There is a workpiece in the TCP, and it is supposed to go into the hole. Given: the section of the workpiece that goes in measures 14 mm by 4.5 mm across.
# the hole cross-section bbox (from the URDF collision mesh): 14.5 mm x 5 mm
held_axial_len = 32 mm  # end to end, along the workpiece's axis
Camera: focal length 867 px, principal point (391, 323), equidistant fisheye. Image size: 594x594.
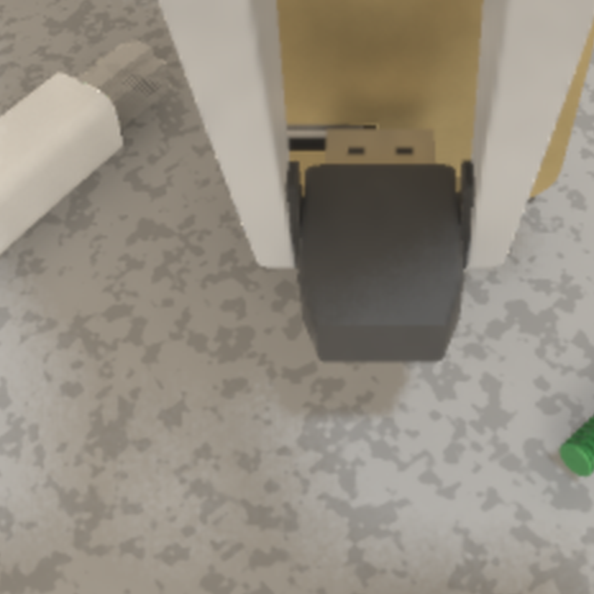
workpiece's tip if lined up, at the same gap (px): (322, 151)
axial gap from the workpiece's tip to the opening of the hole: 2.7 mm
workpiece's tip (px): (380, 140)
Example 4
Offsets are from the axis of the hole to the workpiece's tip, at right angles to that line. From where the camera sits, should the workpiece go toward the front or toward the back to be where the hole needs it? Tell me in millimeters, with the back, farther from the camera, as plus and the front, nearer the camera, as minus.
+2.0 mm
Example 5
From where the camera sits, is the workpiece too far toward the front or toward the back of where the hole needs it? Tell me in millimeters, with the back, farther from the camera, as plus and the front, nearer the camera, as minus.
-2.0 mm
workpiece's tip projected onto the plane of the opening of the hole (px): (380, 126)
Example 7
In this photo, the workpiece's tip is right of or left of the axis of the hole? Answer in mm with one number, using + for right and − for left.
7.8
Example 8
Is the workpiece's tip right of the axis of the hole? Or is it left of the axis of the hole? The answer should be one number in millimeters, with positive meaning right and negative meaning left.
7.8
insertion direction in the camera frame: [-0.03, -0.82, 0.57]
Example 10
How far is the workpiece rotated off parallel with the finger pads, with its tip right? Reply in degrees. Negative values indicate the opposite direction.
0
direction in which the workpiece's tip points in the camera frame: [-0.01, -0.82, 0.57]
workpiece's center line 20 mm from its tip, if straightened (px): (384, 256)
